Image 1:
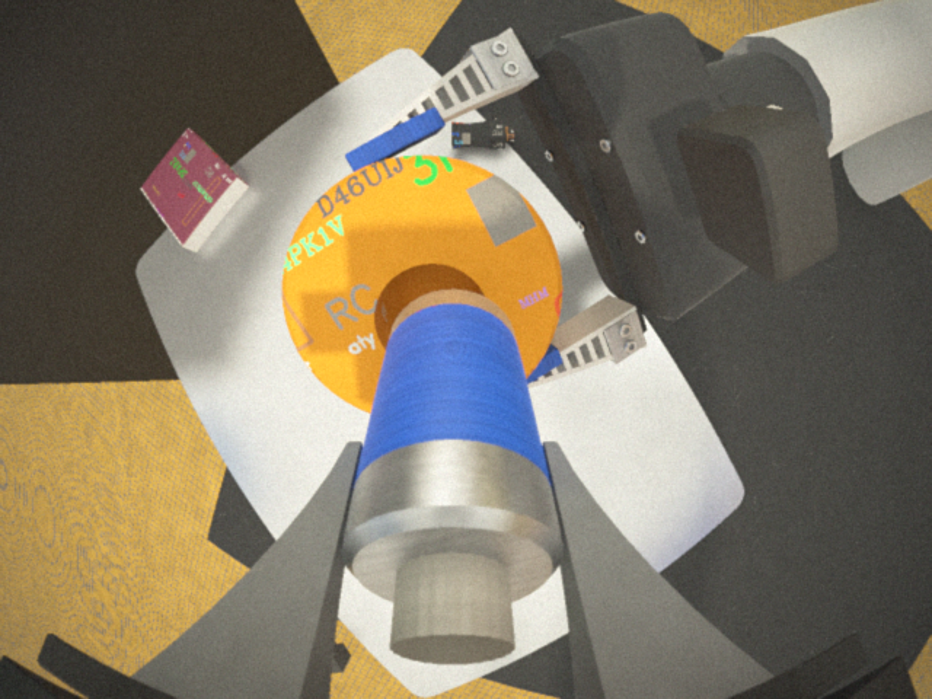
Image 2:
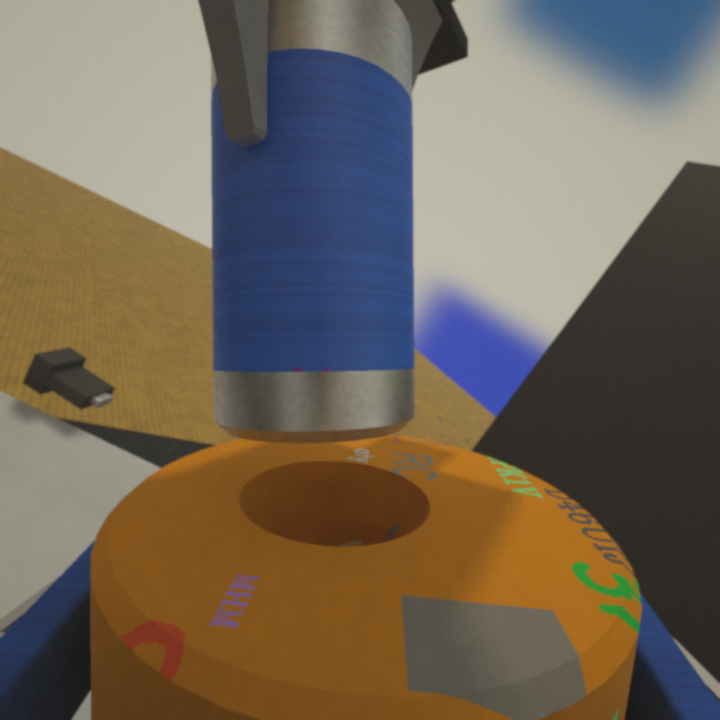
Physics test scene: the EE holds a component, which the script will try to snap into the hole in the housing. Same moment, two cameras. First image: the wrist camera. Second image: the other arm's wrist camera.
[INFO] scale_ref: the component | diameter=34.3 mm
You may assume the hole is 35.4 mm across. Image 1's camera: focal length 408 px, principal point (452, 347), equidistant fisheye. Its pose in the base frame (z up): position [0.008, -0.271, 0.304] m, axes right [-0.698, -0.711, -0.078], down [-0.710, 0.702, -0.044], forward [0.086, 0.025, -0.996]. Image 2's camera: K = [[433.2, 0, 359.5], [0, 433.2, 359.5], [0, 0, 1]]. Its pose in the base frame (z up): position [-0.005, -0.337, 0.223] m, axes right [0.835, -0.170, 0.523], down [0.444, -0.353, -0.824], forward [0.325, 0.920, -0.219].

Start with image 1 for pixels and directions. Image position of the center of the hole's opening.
(432, 320)
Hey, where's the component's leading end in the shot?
(452, 343)
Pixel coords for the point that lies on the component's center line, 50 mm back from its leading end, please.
(452, 490)
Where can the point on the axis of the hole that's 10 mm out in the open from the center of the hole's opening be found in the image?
(432, 332)
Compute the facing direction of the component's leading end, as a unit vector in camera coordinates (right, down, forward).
[0.00, -0.53, 0.85]
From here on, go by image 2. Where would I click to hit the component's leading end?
(316, 426)
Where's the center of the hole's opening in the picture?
(335, 494)
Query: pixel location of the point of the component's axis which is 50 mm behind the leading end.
(314, 142)
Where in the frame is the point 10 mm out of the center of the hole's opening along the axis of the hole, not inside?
(339, 443)
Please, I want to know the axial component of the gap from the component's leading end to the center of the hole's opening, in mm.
14.0 mm
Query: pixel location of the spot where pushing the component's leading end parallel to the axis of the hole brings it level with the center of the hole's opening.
(312, 502)
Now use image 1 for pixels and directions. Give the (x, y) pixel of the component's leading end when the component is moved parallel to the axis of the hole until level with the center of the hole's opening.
(449, 324)
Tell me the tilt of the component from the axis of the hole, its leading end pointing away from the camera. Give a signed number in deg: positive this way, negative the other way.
-7
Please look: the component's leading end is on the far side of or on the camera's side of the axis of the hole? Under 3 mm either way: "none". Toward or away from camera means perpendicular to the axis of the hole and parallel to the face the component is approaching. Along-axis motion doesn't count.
none
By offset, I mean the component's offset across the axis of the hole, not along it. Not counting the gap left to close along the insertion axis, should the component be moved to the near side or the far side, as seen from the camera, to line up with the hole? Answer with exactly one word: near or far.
near
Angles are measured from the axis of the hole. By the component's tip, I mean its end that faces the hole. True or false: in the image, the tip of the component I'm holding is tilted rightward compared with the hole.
True
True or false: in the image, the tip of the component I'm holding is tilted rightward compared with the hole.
True
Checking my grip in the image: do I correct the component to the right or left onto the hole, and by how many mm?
Left, 5.1 mm
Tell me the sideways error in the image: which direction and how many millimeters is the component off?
Right, 5.1 mm
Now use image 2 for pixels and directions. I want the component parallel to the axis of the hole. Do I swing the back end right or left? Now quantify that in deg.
right, 4°
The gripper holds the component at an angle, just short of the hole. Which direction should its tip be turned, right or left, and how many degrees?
Left, 4 degrees
